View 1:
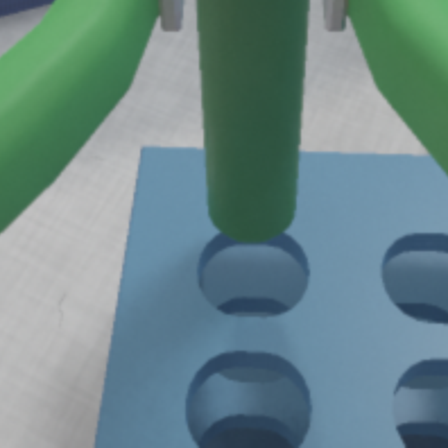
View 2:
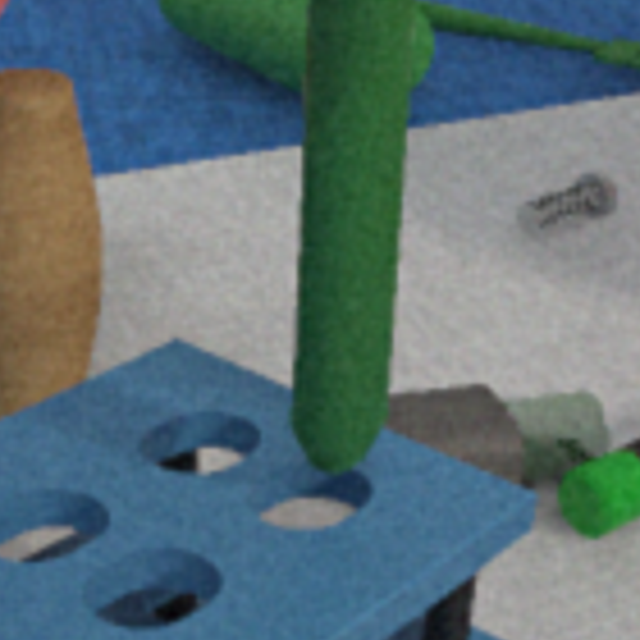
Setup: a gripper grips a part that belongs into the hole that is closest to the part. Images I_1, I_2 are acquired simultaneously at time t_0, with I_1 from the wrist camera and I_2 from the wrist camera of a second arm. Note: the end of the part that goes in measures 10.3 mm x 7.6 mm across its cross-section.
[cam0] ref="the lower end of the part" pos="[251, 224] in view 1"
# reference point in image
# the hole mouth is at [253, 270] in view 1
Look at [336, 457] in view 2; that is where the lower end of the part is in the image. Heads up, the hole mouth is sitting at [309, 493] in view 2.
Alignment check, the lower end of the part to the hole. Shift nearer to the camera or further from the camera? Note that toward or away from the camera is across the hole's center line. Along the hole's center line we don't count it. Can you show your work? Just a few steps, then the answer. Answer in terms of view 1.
View 1: bottom at [251, 224], hole at [253, 270]
View 2: bottom at [336, 457], hole at [309, 493]
Let g be the gap along the axis, d the offset away from view 1's camera, and s the offset to the right in view 1
s ≈ -0.2 mm
In view 1 it looks 5.0 mm out along the axis: 0.43 g + 0.9 d = 5.0
In view 2 it looks 3.7 mm out along the axis: 0.85 g - 0.31 d - 0.43 s = 3.7
Solving: g = 5.3 mm, d = 3.0 mm
=> Nearer
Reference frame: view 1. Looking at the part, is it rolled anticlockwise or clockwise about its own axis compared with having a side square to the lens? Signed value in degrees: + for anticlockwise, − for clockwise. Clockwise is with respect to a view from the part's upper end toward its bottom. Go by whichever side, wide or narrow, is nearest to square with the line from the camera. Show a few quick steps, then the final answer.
Across its bottom, its midline runs from [226, 224] to [277, 224]
Square to the camera, that would run from [226, 224] to [277, 224]
So it's rolled about 0°
=> 0
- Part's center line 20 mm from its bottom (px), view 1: [252, 125]
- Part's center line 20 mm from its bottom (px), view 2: [348, 269]
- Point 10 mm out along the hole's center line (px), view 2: [314, 405]
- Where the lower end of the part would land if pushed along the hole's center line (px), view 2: [333, 503]
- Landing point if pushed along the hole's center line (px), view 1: [251, 246]
